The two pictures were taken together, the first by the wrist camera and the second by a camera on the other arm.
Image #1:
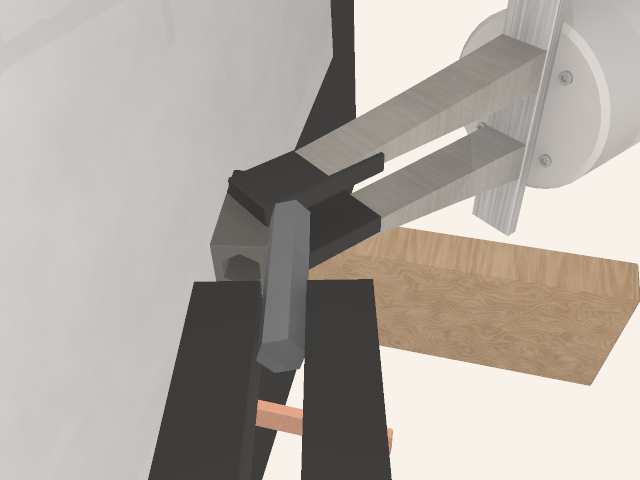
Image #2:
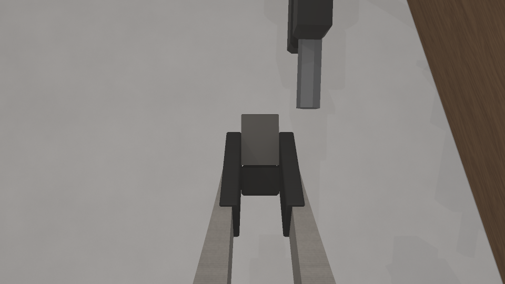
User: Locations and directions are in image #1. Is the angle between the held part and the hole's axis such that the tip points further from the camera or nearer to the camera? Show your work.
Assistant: If it were straight, the held part would be seen about 39° from end-on
It's seen about 36° from end-on
Its tail end leans 39 - 36 = 3° nearer to the camera, so its tip points further from the camera
Answer: Further
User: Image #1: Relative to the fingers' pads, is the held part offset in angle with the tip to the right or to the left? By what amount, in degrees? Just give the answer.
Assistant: 0°
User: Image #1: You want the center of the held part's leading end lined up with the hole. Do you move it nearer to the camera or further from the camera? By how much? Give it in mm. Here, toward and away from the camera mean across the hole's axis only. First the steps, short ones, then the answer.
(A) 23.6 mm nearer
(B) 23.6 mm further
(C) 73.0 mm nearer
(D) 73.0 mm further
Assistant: Image #1: tip at (290, 215), hole at (241, 270)
Image #2: tip at (307, 108), hole at (259, 116)
Let g be the gap along the axis, d the offset away from image #1's camera, and s the offset to the right in image #1
s ≈ 9.3 mm
In image #1 it looks -16.0 mm out along the axis: 0.7 g + 0.71 d - 0.03 s = -16.0
In image #2 it looks 3.5 mm out along the axis: 0.99 g - 0.03 d + 0.14 s = 3.5
Solving: g = 1.5 mm, d = -23.6 mm
Answer: B
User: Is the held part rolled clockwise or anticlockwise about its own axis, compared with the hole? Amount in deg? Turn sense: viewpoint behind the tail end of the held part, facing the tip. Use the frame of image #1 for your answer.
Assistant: 18° clockwise
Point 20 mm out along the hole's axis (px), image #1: (227, 324)
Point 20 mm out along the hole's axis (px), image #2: (259, 75)
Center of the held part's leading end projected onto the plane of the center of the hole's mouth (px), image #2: (308, 111)
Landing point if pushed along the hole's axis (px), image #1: (291, 212)
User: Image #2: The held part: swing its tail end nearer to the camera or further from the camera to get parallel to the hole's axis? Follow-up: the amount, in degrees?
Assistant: 4° further
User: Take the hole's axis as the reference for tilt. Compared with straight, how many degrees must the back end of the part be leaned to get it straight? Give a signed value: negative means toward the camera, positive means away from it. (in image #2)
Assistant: +4°
